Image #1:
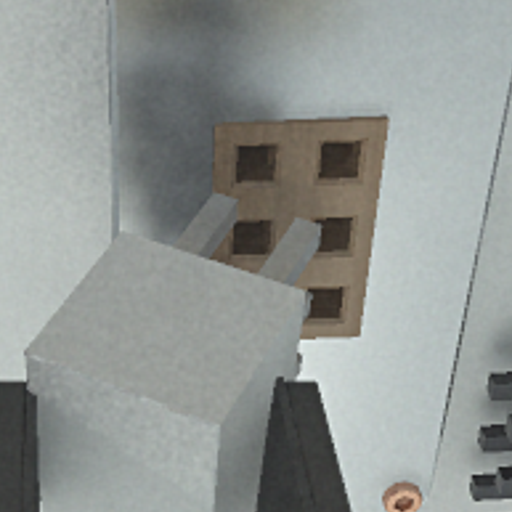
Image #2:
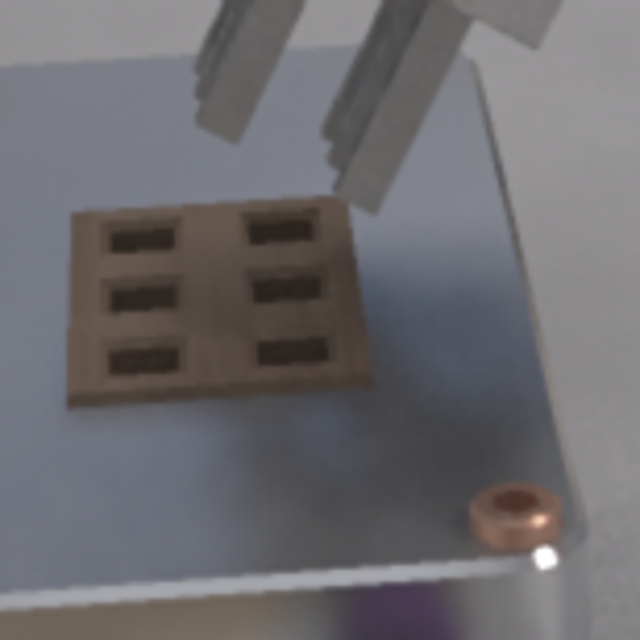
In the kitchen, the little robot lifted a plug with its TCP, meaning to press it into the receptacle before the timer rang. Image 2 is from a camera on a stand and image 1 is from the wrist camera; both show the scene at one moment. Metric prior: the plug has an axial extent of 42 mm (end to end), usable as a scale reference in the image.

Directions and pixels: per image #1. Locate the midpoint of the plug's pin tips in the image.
(259, 286)
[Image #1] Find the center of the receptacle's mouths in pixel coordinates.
(292, 238)
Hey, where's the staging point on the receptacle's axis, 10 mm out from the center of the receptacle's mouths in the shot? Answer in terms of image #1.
(302, 273)
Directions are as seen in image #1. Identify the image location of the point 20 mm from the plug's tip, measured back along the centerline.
(197, 376)
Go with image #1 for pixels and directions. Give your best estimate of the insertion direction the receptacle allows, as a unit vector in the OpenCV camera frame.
[0.00, -0.65, 0.76]
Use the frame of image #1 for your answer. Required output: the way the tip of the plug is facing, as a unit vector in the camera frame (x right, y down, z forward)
[0.50, -0.69, 0.52]
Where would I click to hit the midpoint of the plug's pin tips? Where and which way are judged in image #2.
(280, 137)
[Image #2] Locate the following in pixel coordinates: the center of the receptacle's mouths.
(214, 288)
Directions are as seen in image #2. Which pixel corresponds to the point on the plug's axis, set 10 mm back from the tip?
(335, 25)
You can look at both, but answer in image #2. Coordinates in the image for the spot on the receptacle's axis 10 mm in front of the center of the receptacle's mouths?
(204, 174)
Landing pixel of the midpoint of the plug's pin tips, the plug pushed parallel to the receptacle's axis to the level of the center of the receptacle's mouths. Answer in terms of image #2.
(290, 282)
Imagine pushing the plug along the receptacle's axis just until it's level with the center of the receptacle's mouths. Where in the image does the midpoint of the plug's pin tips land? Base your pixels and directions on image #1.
(249, 242)
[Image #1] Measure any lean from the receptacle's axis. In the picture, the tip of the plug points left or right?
right
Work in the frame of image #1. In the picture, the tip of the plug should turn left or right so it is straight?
left
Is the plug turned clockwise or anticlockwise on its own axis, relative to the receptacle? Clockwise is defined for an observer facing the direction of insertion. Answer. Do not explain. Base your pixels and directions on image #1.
Clockwise
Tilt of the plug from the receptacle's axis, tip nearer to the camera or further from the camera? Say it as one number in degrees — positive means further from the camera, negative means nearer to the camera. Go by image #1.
-1
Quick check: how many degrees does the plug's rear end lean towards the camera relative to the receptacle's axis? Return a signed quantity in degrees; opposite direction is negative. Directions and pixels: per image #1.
-1
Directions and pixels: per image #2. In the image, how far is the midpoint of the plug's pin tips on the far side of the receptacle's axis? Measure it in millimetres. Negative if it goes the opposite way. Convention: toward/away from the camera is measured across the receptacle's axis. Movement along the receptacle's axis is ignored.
0.3
